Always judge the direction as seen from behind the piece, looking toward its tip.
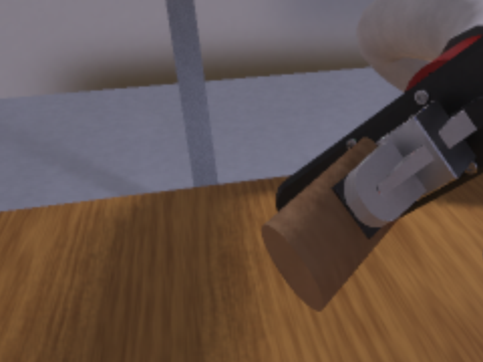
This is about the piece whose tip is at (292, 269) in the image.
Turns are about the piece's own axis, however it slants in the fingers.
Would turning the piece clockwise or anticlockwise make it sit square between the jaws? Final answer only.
Clockwise
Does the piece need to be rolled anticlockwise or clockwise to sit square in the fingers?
Clockwise
